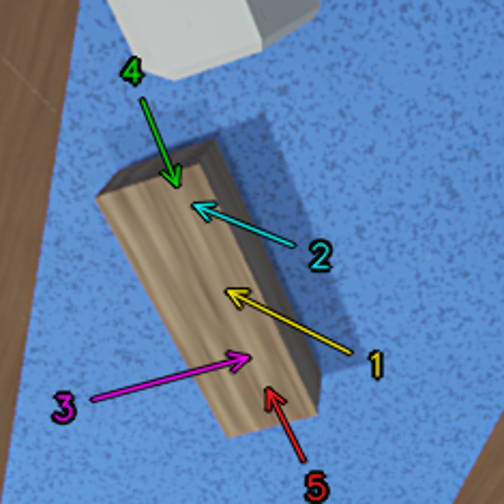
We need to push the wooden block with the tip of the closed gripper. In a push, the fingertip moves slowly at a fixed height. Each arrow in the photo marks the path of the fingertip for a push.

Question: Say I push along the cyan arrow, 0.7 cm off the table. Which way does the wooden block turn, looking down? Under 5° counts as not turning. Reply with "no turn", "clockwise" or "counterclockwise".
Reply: counterclockwise
